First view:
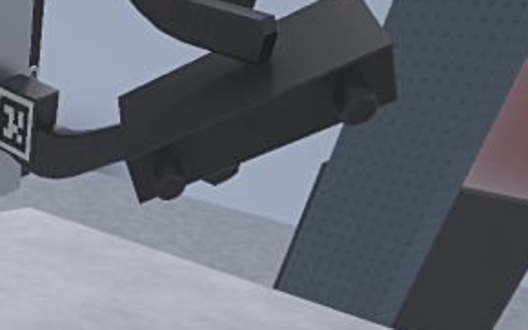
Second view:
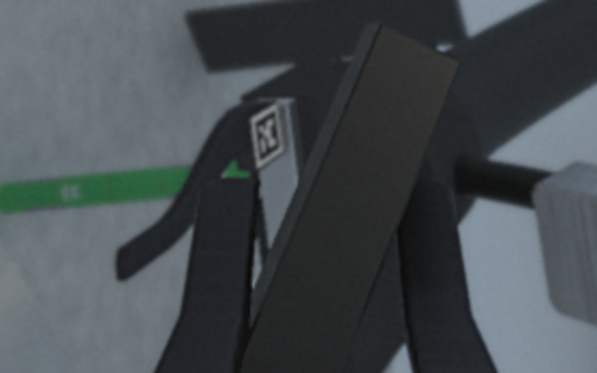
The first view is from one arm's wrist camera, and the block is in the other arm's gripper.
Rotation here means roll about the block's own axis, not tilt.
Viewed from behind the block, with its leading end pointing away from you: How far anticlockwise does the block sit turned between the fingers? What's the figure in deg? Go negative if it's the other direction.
-25
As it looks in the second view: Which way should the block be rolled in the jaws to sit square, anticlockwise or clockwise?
Anticlockwise
